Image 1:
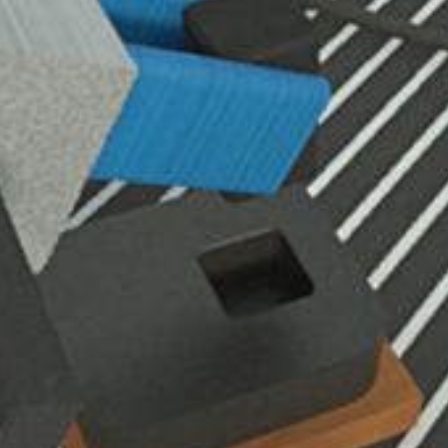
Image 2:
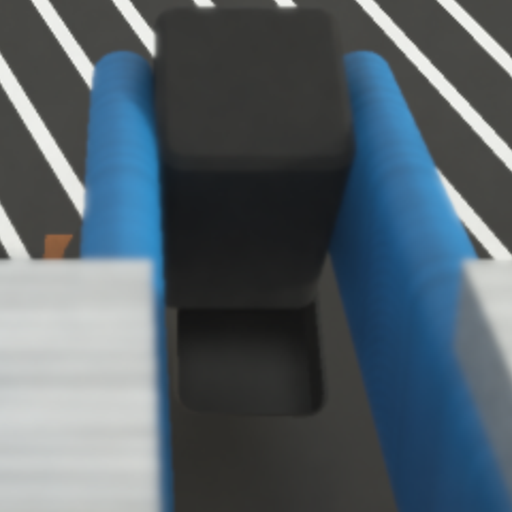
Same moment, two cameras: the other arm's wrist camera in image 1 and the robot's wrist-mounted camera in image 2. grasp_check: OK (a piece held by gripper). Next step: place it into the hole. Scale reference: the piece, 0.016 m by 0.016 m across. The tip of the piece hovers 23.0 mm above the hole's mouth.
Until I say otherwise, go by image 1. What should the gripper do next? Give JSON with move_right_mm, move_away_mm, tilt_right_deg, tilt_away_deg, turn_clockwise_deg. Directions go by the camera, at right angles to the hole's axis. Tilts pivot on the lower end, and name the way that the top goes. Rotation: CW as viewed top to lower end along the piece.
{"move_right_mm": 0.7, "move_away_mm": -3.4, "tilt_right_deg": 2, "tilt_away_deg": 1, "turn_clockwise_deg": 1}

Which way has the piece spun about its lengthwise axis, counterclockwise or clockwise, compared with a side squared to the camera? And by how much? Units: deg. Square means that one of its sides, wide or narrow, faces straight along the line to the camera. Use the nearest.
counterclockwise, 24°
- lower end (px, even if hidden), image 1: (254, 161)
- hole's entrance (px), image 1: (255, 271)
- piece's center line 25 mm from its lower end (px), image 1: (250, 39)
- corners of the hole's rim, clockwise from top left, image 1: (194, 252), (278, 226), (319, 291), (230, 320)
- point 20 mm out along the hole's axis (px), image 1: (257, 190)
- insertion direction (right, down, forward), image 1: [0.03, 0.72, 0.69]
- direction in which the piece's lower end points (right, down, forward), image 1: [0.07, 0.71, 0.71]
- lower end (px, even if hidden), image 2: (230, 234)
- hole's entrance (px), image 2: (248, 339)
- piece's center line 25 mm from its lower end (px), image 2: (249, 103)
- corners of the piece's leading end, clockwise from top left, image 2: (158, 170), (294, 170), (308, 303), (160, 303)
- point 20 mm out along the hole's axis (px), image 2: (261, 256)
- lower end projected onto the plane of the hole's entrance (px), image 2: (219, 332)
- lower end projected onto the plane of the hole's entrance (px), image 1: (252, 256)
